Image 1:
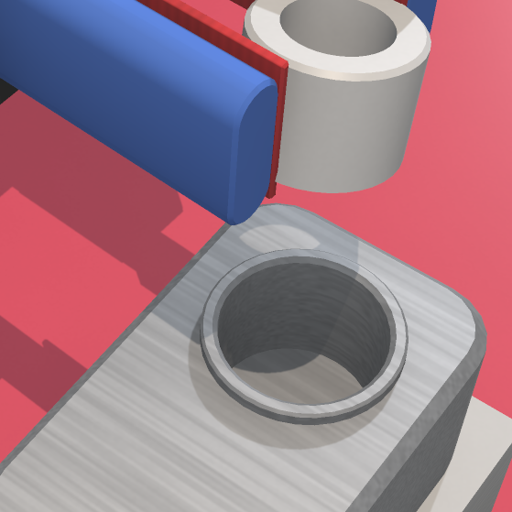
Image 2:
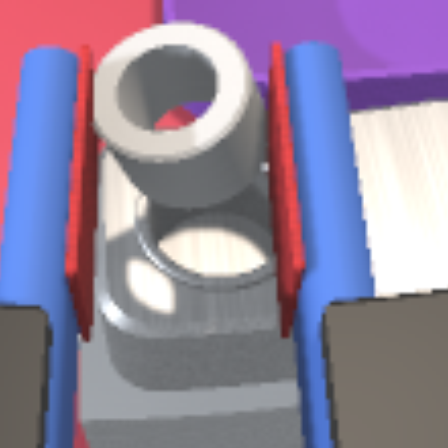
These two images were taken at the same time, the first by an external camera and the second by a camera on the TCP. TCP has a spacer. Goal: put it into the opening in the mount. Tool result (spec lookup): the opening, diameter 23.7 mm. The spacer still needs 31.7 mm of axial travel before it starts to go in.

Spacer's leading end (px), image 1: (315, 139)
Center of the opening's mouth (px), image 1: (303, 328)
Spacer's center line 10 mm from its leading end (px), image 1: (329, 71)
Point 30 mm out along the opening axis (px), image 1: (323, 187)
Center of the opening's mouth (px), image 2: (220, 213)
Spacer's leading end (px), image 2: (195, 141)
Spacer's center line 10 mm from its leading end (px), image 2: (178, 109)
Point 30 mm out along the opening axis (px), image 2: (224, 120)
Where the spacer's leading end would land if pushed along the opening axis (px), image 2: (195, 237)
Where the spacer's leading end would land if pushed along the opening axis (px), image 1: (295, 291)
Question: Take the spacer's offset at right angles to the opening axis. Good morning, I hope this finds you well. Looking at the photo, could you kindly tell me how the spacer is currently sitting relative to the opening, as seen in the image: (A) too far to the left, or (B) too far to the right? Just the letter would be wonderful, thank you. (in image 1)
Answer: A
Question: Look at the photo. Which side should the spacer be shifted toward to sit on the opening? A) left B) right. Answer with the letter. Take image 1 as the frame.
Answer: B
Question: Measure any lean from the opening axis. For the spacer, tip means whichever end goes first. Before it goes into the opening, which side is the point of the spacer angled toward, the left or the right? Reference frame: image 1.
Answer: It's angled toward the left.
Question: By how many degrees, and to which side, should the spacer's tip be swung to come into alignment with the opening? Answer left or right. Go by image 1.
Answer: 3 degrees, right
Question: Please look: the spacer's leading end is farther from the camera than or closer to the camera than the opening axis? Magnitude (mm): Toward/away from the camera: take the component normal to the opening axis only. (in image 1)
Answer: 6 mm farther
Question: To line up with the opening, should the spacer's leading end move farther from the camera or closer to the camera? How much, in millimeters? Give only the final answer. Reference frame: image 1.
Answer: 6 mm closer
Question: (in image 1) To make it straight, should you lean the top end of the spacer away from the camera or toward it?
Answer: toward
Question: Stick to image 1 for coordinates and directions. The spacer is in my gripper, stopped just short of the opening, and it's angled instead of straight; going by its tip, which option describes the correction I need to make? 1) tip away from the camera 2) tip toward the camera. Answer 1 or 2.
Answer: 1
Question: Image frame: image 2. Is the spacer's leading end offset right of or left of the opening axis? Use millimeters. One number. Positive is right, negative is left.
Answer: -4
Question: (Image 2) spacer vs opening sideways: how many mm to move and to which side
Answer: 4 mm, right
